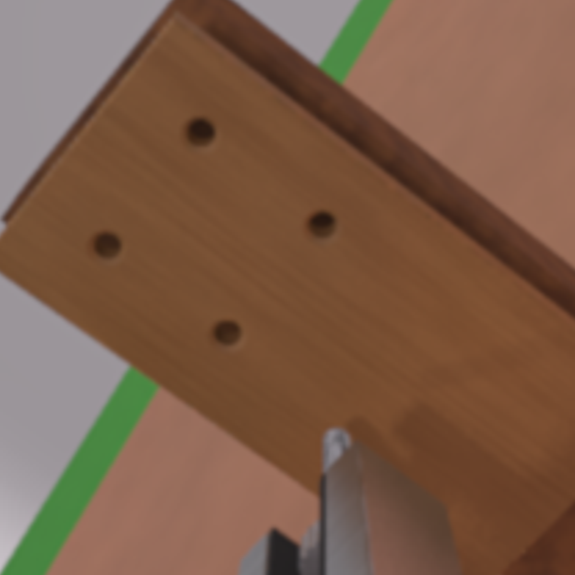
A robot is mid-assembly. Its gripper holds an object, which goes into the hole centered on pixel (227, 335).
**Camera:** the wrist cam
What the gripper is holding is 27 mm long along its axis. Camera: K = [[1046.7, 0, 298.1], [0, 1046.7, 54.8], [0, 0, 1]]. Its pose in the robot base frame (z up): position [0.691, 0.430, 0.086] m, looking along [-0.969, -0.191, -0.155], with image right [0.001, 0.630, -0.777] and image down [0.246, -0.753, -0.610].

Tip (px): (337, 439)
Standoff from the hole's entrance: 9.1 mm
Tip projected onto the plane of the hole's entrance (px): (334, 404)
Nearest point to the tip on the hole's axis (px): (223, 367)
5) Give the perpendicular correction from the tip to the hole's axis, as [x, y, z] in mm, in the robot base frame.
[0.0, -1.2, 20.2]
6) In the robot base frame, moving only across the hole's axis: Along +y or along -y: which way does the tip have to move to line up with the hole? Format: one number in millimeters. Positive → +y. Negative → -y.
-1.2
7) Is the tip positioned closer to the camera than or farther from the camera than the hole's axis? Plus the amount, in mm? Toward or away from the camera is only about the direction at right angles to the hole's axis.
11.3 mm farther
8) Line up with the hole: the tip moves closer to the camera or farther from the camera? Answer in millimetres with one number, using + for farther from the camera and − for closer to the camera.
-11.3
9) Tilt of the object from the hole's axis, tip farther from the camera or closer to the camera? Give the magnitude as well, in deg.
Unclear from this view: probably between 25° closer and 8° farther. A closer look or another angle would help.
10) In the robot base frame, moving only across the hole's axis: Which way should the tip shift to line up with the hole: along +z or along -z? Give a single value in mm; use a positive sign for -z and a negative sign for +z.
-20.2
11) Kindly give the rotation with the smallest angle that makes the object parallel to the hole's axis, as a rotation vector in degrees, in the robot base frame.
[0, 1, 1]
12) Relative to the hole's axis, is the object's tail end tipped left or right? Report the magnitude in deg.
Hard to tell from this view: somewhere between 24° left and 6° right. I'd look again from closer, or from another side.
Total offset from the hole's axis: 20.2 mm
